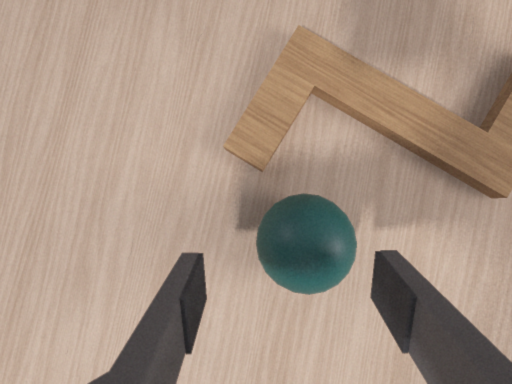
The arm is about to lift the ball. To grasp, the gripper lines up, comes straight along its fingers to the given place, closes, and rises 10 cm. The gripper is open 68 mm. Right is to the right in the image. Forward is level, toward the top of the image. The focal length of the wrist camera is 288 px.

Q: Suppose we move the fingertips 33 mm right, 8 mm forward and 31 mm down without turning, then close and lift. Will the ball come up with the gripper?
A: No.

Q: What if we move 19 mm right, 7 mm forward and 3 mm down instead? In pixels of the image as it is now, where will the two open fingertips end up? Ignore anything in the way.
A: [252, 257] and [416, 255]

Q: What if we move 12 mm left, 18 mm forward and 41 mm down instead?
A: [199, 227] and [322, 225]

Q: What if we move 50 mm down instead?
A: [221, 256] and [338, 255]
